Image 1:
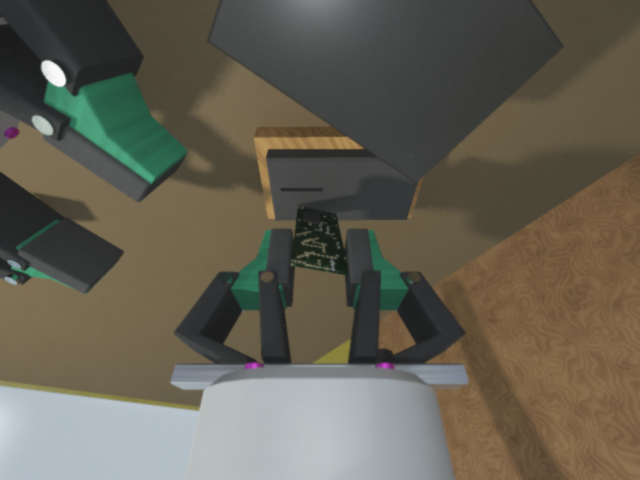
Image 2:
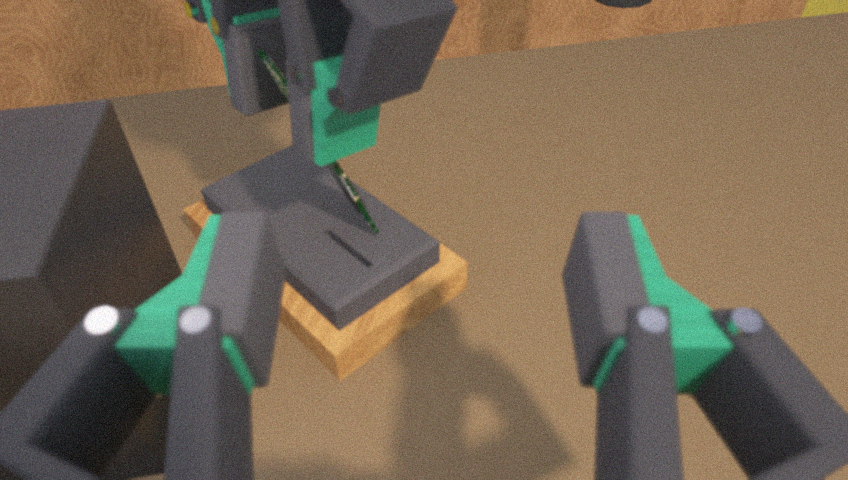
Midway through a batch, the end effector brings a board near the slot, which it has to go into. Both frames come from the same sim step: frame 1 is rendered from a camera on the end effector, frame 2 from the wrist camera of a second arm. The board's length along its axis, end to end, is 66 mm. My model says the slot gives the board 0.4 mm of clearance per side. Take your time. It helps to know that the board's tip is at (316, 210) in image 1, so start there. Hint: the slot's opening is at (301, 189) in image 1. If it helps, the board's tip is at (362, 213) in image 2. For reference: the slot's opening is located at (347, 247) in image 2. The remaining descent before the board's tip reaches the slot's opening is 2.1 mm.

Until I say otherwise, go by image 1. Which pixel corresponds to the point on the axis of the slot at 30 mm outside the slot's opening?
(299, 225)
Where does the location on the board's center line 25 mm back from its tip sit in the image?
(317, 227)
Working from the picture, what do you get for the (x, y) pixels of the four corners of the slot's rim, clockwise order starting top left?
(280, 188), (323, 187), (323, 191), (281, 191)
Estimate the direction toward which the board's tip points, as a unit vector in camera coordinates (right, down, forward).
[-0.03, -0.45, 0.89]
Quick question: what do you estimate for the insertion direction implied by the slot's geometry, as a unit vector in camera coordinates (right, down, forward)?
[-0.01, -0.72, 0.70]
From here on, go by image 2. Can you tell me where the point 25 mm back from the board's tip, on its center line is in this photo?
(334, 167)
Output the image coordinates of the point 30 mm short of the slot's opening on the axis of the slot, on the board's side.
(336, 174)
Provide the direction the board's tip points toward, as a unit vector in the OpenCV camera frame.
[0.28, 0.55, 0.79]
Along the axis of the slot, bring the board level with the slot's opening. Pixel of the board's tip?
(362, 217)
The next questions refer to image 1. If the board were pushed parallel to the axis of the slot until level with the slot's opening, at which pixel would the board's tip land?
(316, 207)
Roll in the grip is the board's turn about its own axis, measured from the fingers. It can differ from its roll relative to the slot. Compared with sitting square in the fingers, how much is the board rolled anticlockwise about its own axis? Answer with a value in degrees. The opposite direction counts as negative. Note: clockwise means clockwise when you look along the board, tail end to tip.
-13
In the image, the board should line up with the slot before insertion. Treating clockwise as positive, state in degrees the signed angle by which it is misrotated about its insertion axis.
+13°
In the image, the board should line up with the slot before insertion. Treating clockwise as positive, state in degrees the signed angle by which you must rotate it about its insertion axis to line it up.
-13°
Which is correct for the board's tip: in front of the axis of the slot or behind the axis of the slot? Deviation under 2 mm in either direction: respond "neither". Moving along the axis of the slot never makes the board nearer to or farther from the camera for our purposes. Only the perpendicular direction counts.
Behind
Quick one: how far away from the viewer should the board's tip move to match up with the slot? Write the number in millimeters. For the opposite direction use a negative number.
-13
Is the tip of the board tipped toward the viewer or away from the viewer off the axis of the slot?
Away
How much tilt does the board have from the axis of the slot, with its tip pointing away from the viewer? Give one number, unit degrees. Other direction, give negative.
19
